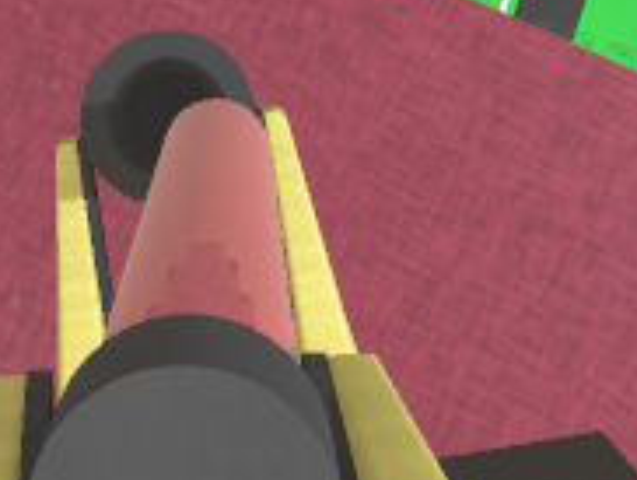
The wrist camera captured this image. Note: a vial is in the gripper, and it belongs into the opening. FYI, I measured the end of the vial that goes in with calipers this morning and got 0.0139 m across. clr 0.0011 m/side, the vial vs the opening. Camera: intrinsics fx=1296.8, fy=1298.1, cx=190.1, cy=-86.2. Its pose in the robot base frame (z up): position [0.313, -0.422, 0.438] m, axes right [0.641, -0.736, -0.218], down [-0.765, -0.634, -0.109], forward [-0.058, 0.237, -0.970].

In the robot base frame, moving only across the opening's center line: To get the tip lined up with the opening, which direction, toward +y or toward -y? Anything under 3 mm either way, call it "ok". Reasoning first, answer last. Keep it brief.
Move to the right ≈ -6.5 mm, along [0.64, -0.73, -0.23]
Move toward the bottom of the picture ≈ -4.3 mm, along [-0.75, -0.66, 0.04]
y: -6.5 × -0.73 + -4.3 × -0.66 = 7.6 mm
Answer: +y
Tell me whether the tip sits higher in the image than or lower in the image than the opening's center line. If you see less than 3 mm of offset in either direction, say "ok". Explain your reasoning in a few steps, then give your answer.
Tip at [216, 150], opening at [168, 116]
Gap along the axis ≈ 11.7 mm
Pushed straight in, it lands at [214, 147]
Its miss has a component of 30.8 px toward the bottom of the picture
Scale that way ≈ 7.21 px/mm
Offset = 30.8 / 7.21 = 4.3 mm
Answer: lower
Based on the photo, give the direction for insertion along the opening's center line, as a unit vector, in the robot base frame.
[-0.18, 0.15, -0.97]
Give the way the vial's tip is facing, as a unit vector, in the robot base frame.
[-0.03, 0.21, -0.98]
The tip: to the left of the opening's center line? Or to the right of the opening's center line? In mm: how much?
right, 6.5 mm
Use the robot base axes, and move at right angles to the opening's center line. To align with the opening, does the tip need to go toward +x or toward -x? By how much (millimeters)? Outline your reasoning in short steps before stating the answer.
Move to the right ≈ -6.5 mm, along [0.64, -0.73, -0.23]
Move toward the bottom of the picture ≈ -4.3 mm, along [-0.75, -0.66, 0.04]
x: -6.5 × 0.64 + -4.3 × -0.75 = -0.9 mm
Answer: -x, 0.9 mm
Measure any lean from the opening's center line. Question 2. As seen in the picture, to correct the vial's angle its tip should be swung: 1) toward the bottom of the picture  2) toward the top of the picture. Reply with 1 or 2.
1
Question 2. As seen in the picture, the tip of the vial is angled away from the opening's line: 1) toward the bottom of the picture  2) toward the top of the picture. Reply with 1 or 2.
2
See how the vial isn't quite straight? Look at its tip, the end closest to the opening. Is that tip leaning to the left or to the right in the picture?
Right
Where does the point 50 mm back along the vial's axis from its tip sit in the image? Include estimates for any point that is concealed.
[208, 251]
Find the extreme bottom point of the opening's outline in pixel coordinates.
[167, 174]
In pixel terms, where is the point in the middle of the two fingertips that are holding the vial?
[178, 396]
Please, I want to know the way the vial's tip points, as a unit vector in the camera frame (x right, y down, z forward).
[0.04, -0.01, 1.00]
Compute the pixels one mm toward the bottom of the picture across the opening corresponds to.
7.2
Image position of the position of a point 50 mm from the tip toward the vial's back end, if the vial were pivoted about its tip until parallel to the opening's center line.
[233, 167]
